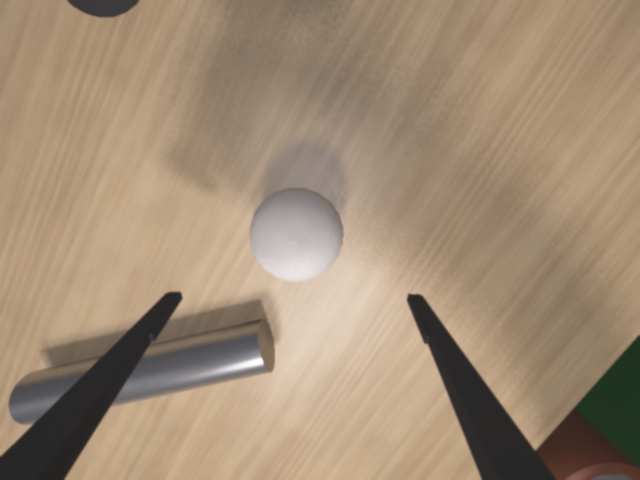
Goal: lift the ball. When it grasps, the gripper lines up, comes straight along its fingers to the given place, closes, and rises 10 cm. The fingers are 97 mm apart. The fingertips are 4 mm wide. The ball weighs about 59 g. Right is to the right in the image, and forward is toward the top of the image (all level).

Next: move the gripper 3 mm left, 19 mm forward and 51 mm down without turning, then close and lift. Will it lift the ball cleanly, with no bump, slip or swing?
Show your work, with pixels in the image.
Open fingertips: (214, 230) and (378, 232)
Their height above the table: 36 mm
Way in: clear.
The fingers overlap it by 22 mm from their tips.
Width at the pads: 54 mm
Once gripped, the pads press on it about 10° from head-on.
Weight: about 59 g
Center of mass: (296, 234)
The pads can hold that.
Answer: Yes
